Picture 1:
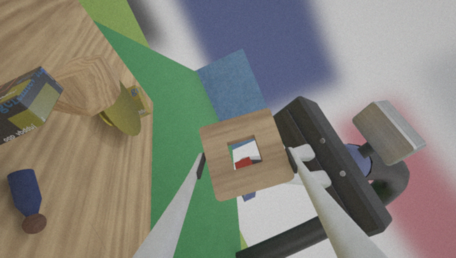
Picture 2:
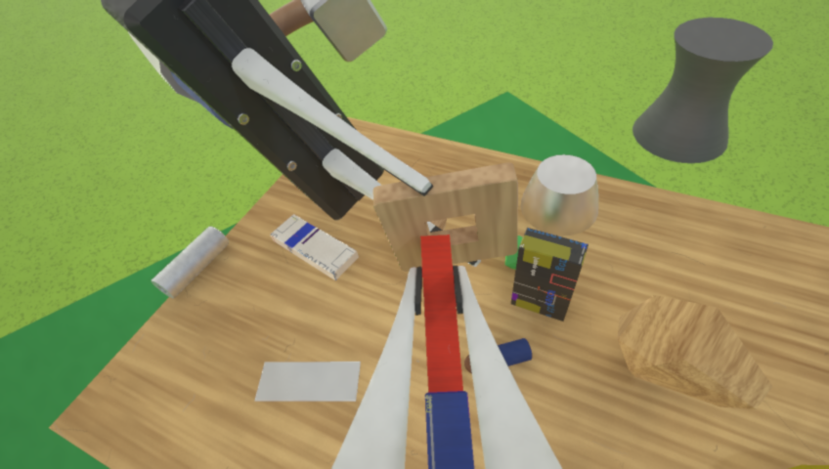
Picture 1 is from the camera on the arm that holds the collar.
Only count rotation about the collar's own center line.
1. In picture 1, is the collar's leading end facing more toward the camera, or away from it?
away

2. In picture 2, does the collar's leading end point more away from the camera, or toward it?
toward

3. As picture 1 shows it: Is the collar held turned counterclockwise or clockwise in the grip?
counterclockwise

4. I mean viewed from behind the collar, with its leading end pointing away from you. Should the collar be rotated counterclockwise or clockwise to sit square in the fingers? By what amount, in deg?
clockwise, 12.9°

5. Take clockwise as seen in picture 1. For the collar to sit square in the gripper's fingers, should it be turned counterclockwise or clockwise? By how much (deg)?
clockwise, 12.9°
